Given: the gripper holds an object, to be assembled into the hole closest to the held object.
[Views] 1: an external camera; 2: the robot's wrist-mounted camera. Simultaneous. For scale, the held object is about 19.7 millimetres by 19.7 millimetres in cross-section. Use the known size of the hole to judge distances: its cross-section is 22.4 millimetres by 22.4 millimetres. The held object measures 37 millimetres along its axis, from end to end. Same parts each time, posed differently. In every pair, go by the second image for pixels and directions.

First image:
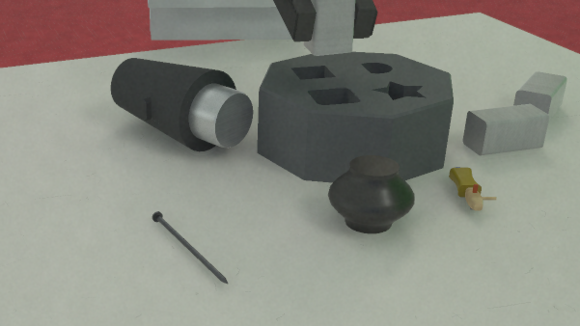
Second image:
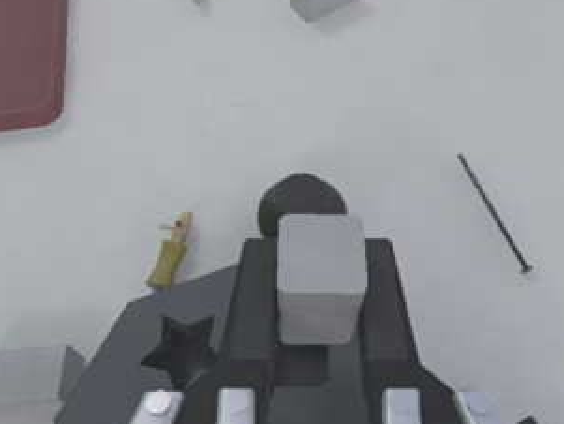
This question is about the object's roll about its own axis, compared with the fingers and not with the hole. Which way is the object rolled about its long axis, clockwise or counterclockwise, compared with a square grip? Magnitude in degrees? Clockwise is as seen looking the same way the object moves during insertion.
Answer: Counterclockwise, 1°
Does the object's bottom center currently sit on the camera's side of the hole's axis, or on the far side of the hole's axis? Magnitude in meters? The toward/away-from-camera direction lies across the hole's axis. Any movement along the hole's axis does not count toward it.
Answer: Far side, 0.0037 m
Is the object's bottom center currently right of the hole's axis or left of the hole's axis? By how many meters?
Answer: Right, 0.0065 m
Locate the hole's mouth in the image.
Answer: (294, 350)
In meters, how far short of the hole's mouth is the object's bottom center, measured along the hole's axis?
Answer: 0.0265 m

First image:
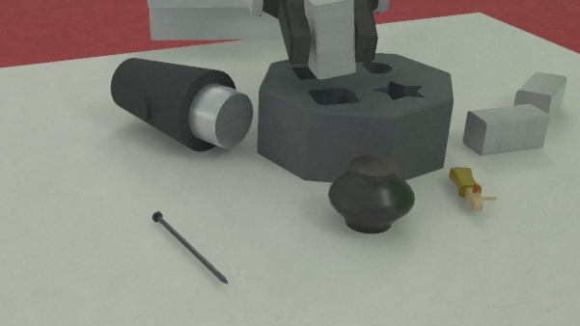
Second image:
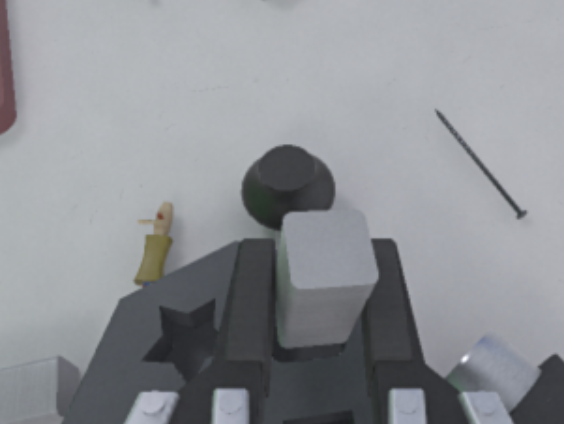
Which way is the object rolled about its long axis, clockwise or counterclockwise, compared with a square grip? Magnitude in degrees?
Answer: Counterclockwise, 8°
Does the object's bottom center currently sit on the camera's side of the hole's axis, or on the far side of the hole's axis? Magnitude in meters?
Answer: Camera's side, 0.0016 m
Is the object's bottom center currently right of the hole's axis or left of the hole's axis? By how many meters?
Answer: Right, 0.0017 m
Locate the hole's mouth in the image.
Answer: (304, 322)
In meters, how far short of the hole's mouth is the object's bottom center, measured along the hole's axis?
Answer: 0.0136 m
